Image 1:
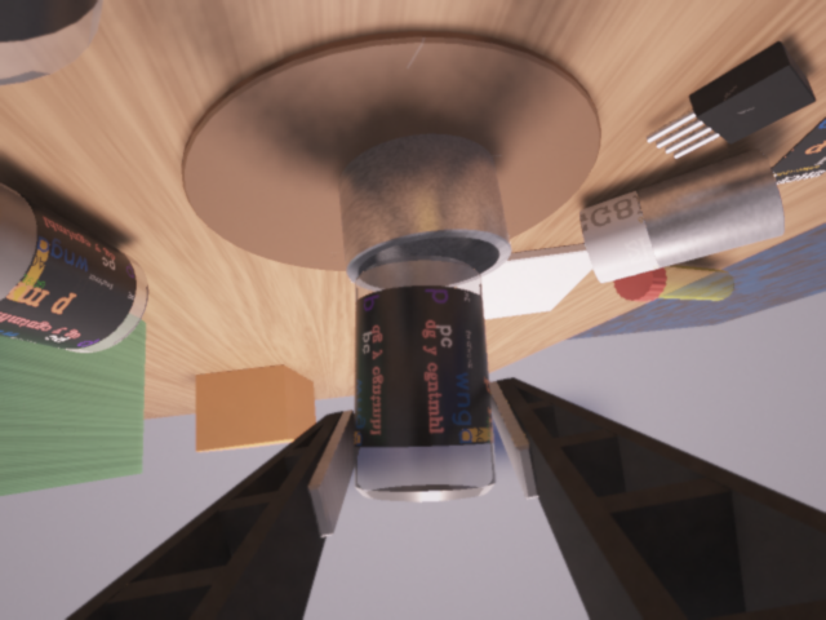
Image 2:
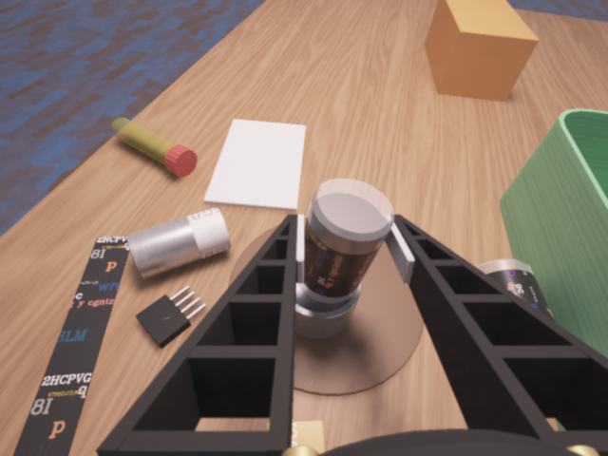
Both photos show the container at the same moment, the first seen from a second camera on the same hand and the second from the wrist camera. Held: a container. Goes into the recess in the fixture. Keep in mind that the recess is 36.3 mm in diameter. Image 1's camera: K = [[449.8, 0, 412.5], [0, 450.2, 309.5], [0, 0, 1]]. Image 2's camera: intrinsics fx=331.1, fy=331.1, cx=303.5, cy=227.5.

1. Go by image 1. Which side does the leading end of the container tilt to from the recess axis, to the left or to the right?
Right

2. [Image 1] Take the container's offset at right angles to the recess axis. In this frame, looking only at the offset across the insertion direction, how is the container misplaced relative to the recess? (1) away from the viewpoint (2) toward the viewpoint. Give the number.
1

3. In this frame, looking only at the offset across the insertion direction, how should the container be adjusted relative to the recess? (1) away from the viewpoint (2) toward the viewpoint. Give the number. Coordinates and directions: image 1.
2

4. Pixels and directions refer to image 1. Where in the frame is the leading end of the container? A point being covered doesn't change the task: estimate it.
[418, 276]

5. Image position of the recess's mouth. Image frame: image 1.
[429, 267]

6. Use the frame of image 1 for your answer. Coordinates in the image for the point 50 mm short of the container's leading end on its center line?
[425, 483]

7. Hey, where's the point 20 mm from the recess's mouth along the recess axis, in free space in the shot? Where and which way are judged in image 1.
[440, 344]

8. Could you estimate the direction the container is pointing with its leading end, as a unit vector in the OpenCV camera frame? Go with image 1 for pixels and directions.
[-0.03, -0.97, 0.26]

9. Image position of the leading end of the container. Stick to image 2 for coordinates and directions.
[326, 275]

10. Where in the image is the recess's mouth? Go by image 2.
[319, 278]

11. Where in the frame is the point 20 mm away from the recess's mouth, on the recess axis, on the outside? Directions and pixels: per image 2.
[324, 255]

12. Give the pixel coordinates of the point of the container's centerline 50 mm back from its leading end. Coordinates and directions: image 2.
[353, 206]

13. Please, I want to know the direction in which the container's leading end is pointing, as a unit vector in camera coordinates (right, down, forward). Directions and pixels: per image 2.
[-0.16, 0.63, 0.76]

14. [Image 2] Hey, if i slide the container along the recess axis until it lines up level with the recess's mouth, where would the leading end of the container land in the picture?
[325, 277]

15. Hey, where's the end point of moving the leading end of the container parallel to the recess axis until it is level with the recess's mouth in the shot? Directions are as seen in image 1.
[417, 270]
